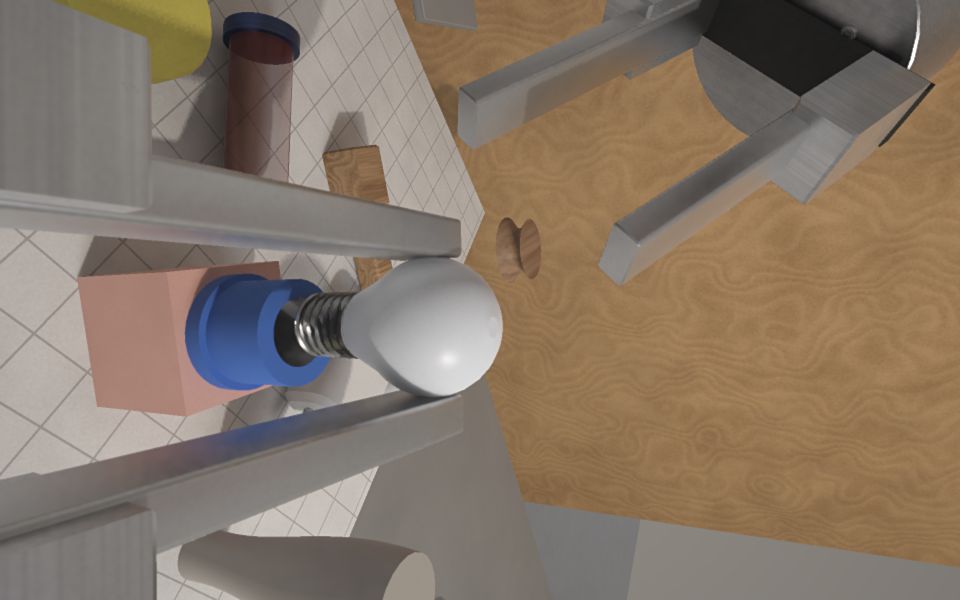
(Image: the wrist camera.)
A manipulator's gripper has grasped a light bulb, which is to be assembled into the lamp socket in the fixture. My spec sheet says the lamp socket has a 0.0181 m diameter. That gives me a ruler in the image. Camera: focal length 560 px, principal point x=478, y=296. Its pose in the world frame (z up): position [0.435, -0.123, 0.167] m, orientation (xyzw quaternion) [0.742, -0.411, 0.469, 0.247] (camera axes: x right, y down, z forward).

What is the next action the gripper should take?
Swing the light bulb's rear end 4.3° away from the viewer, pivoting on its leading end. Shift the light bulb 0.0021 m toward the bottom of the picture and 0.0020 m toward the viewer. Then guide it straight in.
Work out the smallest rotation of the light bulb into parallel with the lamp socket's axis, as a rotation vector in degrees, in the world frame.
[3, 3, 0]
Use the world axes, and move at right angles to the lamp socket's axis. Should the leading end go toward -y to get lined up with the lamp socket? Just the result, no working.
No
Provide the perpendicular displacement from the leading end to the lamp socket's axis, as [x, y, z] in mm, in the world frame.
[-2.8, 0.7, 0.0]
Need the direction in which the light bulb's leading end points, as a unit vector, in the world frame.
[0.05, -0.06, -1.00]
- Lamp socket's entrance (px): x=299, y=332
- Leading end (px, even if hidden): x=317, y=324
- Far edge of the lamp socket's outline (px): x=323, y=332
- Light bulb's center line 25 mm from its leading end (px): x=392, y=325
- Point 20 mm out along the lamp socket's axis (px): x=361, y=333
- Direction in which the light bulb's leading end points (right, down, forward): [-0.86, 0.01, 0.51]
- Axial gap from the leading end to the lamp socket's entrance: 0.0042 m
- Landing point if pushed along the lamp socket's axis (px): x=305, y=324
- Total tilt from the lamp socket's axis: 4.4°
